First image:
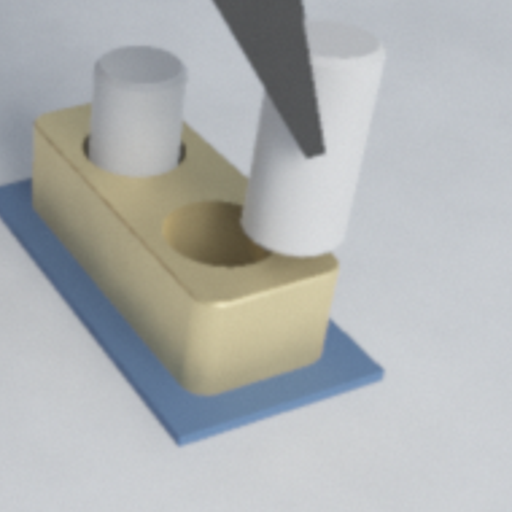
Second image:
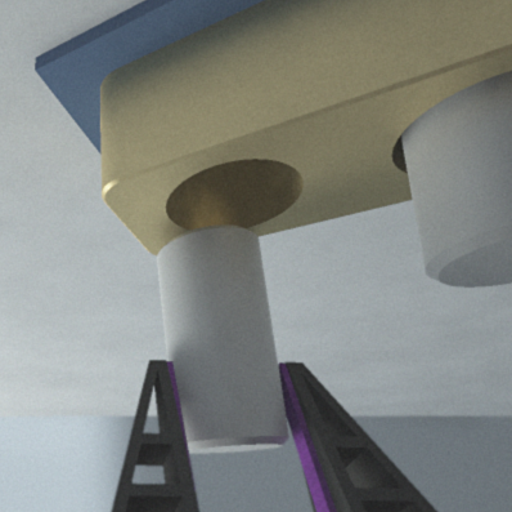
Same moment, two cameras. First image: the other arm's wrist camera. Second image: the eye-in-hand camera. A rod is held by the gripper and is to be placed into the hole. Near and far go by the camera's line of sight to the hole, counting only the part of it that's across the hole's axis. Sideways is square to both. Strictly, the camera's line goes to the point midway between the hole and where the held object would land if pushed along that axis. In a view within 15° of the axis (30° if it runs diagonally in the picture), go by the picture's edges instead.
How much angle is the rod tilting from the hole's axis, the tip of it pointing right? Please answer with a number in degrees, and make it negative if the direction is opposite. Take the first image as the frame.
-1
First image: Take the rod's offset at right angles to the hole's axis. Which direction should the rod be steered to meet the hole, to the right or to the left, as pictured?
It should be steered to the left.
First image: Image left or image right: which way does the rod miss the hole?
Image right
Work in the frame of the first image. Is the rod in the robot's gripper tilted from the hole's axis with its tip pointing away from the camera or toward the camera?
Toward
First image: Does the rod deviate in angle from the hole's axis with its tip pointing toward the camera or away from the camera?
Toward
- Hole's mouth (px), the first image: (220, 232)
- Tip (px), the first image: (291, 232)
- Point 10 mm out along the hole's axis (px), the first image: (224, 200)
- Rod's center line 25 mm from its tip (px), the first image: (308, 144)
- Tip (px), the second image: (205, 246)
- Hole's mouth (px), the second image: (231, 200)
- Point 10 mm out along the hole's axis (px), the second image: (234, 240)
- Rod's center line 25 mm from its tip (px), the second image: (217, 338)
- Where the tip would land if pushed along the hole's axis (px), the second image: (205, 238)
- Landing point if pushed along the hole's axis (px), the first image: (290, 240)
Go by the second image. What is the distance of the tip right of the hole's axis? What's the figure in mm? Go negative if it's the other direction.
-6.6
